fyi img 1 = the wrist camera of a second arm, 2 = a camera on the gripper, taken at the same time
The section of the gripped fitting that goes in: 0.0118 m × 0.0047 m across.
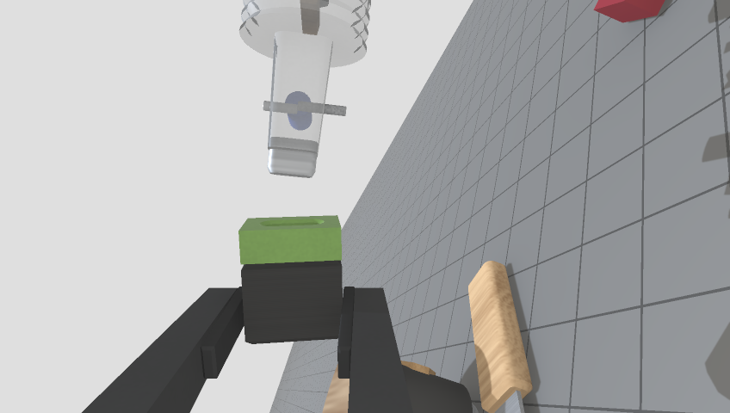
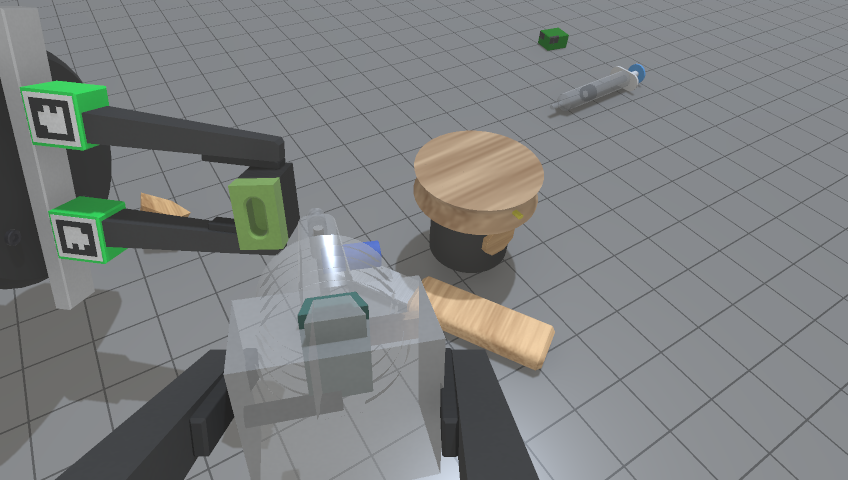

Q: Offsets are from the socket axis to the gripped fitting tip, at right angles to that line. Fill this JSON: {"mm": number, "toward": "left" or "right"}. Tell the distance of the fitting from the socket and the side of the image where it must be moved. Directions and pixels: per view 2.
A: {"mm": 18.9, "toward": "left"}
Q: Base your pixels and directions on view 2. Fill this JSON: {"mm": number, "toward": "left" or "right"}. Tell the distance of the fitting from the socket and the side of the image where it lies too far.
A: {"mm": 18.9, "toward": "right"}
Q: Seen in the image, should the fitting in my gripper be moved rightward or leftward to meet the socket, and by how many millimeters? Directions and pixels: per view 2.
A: Leftward, 18.9 mm
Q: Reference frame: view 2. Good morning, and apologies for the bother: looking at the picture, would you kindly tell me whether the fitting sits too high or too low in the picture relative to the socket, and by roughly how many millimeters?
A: Too high, by 1.3 mm
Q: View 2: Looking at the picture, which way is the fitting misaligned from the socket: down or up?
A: Up
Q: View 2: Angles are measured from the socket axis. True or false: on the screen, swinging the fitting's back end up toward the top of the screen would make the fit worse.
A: False
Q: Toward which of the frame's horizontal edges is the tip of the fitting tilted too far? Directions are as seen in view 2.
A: Toward the top edge
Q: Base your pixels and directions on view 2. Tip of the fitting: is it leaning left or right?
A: Left.
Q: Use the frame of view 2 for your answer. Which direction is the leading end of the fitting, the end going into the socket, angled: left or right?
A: left
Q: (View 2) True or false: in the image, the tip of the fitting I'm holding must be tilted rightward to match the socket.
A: True
